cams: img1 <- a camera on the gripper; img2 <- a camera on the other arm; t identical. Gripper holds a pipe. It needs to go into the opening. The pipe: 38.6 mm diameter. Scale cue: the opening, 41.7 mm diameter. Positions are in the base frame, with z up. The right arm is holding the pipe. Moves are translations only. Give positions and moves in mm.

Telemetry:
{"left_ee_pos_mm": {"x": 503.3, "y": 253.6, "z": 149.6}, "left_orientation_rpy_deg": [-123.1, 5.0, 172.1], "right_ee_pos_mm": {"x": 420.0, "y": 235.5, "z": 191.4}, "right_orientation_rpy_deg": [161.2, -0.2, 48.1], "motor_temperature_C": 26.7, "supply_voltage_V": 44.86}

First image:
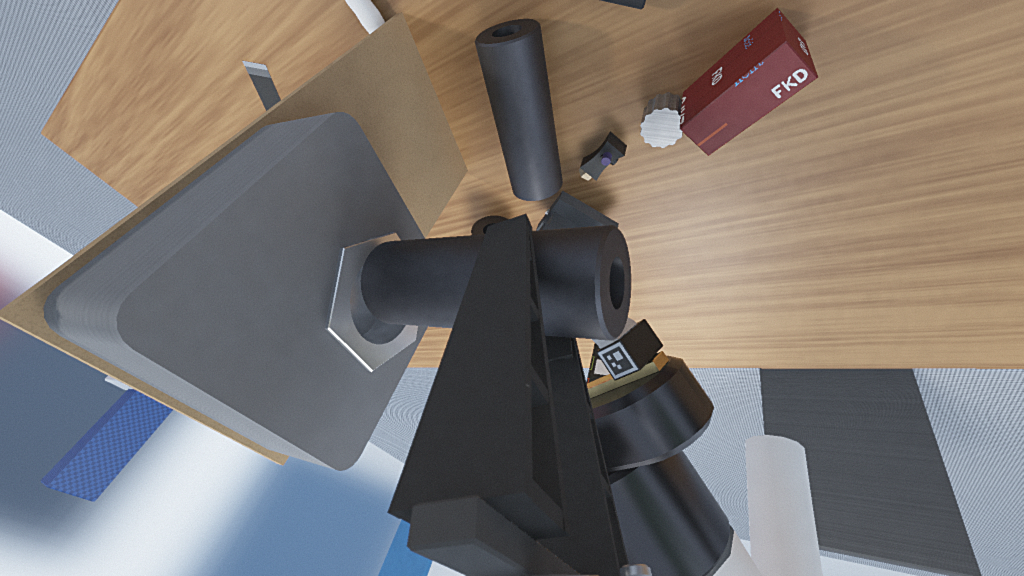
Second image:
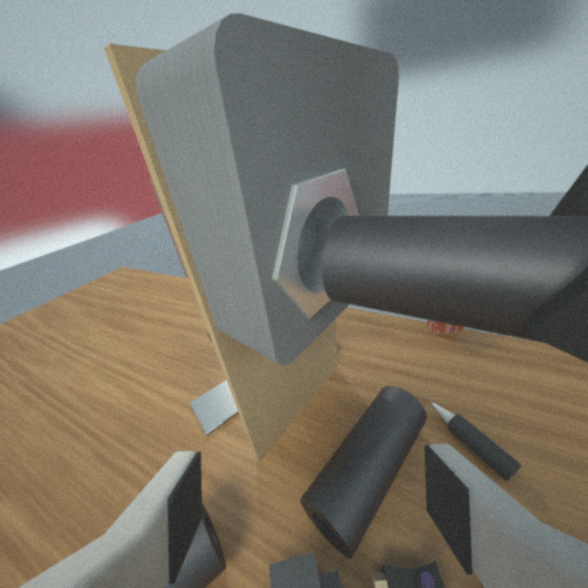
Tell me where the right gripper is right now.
{"x": 420.0, "y": 235.5, "z": 191.4}
